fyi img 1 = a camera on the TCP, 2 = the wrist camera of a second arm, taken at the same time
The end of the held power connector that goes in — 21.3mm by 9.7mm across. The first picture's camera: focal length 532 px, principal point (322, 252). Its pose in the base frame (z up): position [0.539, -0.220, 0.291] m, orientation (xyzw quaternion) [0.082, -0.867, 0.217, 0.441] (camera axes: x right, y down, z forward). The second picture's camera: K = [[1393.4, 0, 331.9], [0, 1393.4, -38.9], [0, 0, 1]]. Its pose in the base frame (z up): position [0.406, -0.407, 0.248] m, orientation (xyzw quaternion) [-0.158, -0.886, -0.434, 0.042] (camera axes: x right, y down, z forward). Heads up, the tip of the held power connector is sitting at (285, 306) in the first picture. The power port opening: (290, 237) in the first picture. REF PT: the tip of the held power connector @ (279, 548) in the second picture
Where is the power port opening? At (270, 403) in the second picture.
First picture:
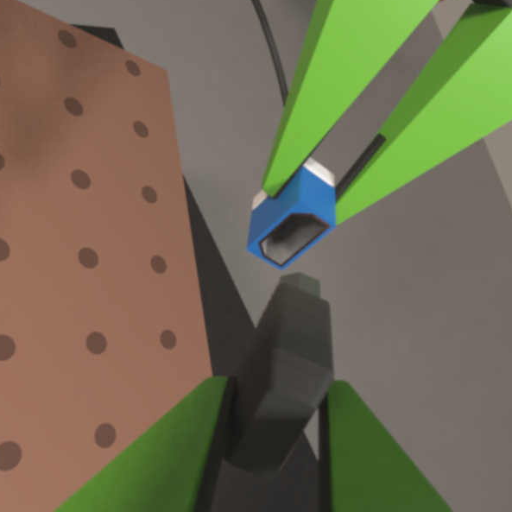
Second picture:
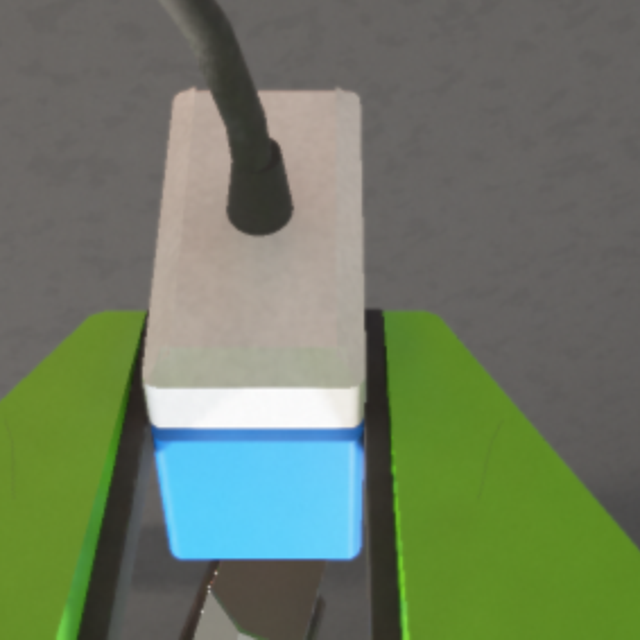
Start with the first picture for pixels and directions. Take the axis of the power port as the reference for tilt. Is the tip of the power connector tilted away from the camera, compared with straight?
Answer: Yes
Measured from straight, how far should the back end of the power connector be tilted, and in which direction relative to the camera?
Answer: 24°, away from the camera
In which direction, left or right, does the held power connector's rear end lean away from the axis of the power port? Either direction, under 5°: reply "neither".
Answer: neither
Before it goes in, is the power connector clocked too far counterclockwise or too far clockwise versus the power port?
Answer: counterclockwise
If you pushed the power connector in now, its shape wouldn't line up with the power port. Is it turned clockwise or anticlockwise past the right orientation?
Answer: It's turned anticlockwise past it.
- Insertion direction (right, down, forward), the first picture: [0.00, -0.71, 0.71]
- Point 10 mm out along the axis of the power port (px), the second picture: (274, 464)
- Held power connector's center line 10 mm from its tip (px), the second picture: (254, 622)
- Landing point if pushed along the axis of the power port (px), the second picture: (271, 402)
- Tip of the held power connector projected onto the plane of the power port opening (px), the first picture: (290, 238)
